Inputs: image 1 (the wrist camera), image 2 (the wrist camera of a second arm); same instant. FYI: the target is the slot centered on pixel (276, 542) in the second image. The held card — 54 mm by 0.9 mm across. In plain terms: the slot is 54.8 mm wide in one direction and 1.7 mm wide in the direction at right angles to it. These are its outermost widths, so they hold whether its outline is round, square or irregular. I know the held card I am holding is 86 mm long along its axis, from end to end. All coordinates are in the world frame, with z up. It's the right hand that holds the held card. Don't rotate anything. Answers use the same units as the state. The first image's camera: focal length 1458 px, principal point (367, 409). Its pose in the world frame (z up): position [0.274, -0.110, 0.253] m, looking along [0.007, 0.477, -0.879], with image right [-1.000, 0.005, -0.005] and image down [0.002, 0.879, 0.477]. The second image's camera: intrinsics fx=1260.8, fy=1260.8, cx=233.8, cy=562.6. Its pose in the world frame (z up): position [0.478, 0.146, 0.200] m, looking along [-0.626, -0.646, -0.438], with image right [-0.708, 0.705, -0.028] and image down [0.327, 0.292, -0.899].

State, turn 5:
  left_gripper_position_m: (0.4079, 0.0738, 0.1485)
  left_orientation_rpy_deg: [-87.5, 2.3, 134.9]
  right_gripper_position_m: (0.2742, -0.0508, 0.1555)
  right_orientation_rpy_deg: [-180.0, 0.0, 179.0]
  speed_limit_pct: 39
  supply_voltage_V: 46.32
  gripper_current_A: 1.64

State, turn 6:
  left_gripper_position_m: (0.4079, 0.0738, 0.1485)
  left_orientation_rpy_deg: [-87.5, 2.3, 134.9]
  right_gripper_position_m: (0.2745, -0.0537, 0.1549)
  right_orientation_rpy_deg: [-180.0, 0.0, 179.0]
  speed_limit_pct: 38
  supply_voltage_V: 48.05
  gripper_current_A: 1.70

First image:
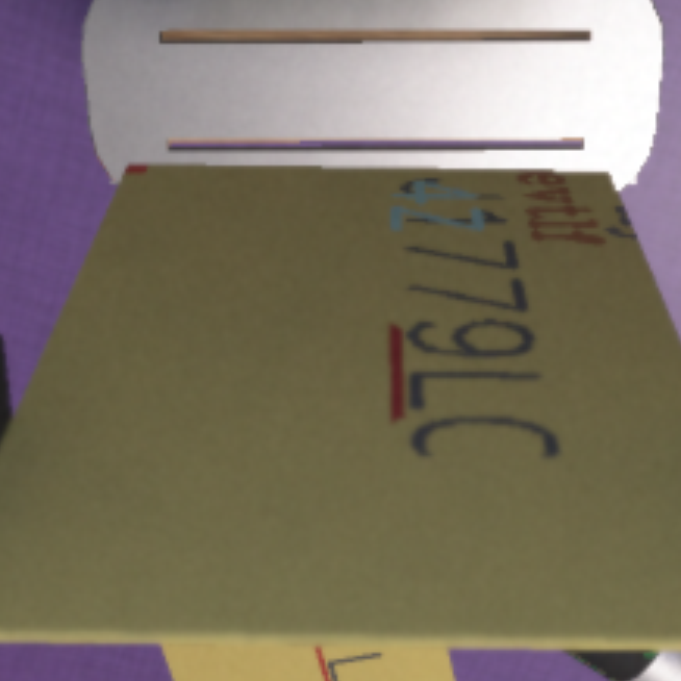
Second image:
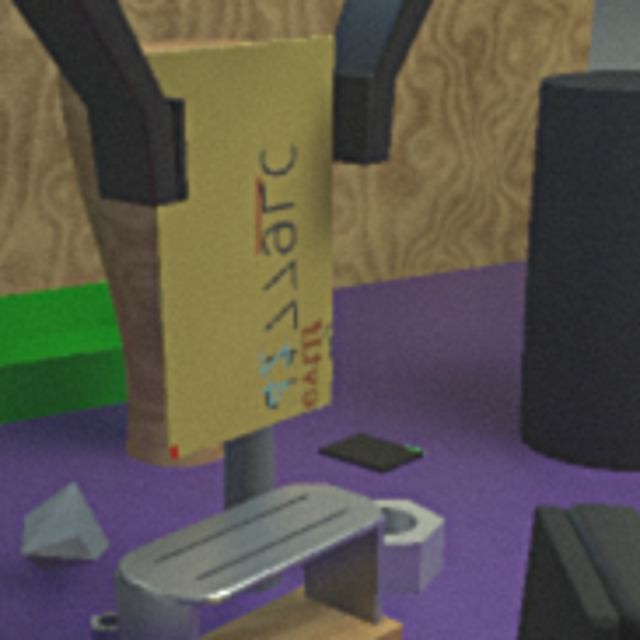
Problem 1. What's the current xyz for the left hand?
(0.4079, 0.0738, 0.1485)
